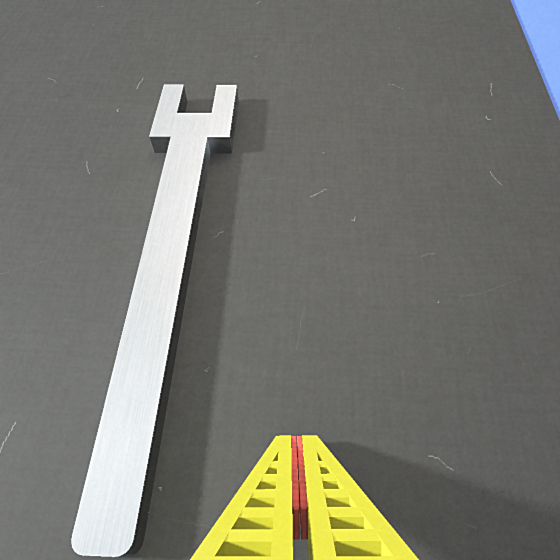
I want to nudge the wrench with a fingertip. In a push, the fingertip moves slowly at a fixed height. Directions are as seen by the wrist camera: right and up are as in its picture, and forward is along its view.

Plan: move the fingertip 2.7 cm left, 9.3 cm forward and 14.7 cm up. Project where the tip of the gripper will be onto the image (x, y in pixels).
(237, 87)

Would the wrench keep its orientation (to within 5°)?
Yes
